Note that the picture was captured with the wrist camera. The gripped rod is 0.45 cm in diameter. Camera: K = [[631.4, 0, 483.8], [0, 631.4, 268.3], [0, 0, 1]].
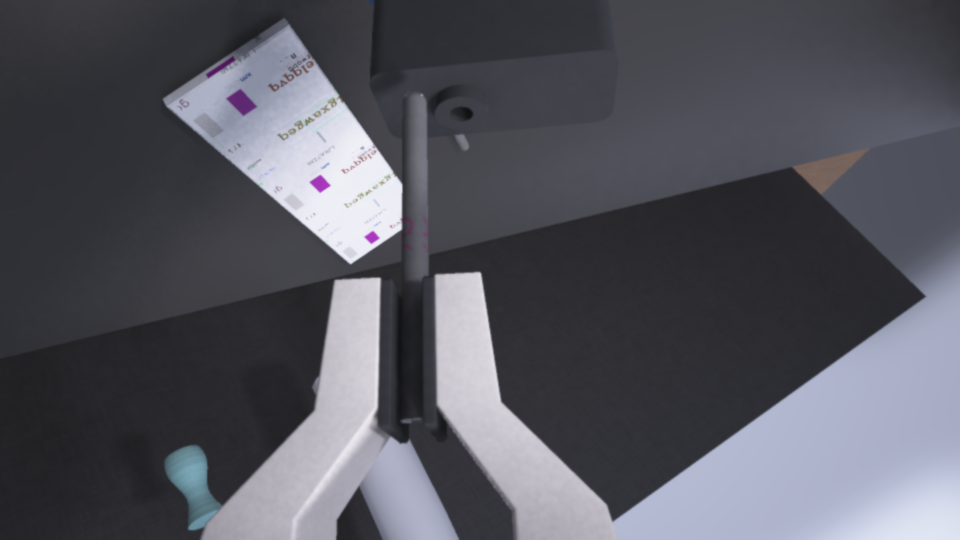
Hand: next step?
Move the gripped rod 9.2 mm to the right and 10.7 mm further from the camera. Then guide it straight in.
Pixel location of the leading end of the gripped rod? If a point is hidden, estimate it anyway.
[414, 94]
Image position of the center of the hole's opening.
[461, 114]
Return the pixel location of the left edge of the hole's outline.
[449, 113]
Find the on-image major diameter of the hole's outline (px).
24 px
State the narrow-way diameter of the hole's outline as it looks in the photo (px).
15 px
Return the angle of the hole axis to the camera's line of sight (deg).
53°
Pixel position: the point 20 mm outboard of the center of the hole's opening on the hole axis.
[462, 199]
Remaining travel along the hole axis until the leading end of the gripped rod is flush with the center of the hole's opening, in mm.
3.8 mm
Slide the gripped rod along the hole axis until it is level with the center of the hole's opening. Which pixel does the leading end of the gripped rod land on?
[414, 78]
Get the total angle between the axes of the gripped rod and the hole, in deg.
2°
